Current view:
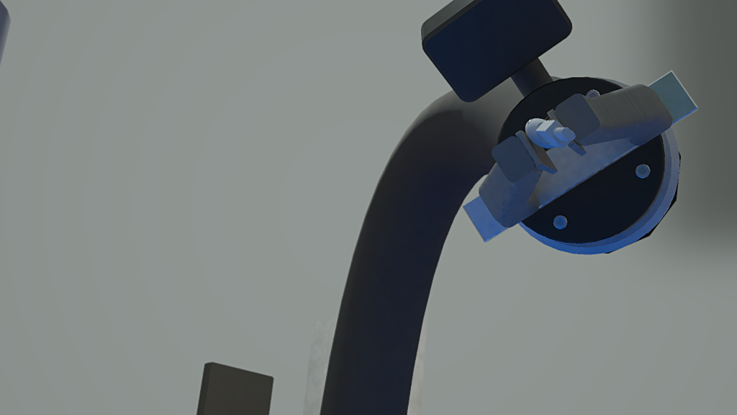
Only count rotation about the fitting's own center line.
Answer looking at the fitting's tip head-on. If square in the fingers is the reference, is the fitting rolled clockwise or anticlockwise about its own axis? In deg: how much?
13° anticlockwise
